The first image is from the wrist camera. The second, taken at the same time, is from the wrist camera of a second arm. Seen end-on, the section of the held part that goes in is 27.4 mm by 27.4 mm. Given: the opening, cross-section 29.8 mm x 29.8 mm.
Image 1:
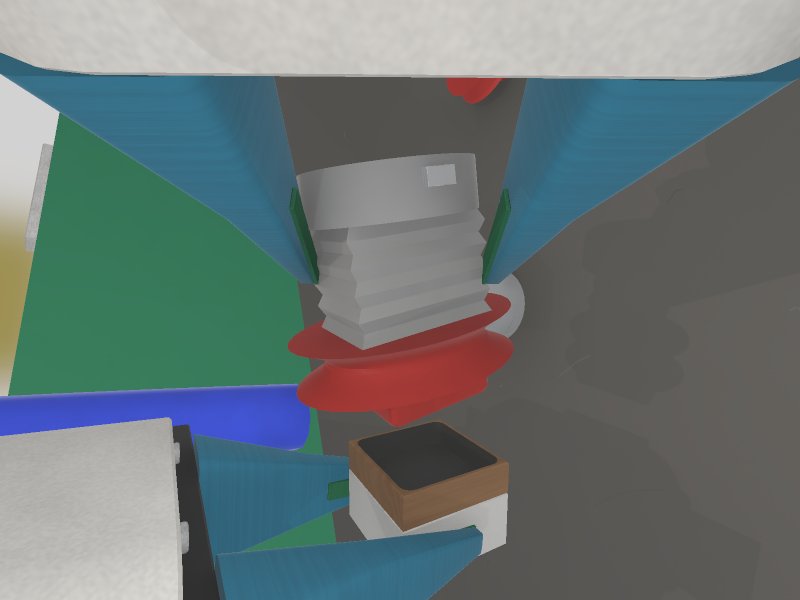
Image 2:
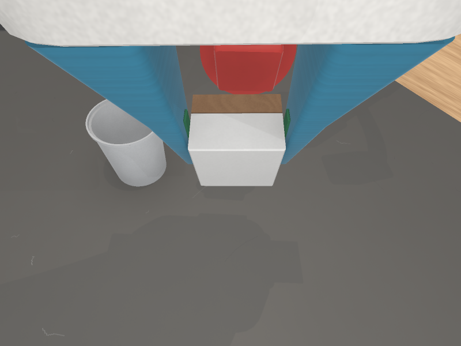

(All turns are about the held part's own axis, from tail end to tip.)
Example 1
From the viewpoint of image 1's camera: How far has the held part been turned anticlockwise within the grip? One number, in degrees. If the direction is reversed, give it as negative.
+30.5
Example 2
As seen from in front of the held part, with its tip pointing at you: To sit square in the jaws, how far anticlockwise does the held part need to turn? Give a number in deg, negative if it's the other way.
+30.5
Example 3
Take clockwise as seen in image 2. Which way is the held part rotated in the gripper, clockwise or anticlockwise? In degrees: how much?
Clockwise, 30.5°
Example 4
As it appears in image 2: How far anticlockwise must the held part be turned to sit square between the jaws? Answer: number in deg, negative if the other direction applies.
+30.5
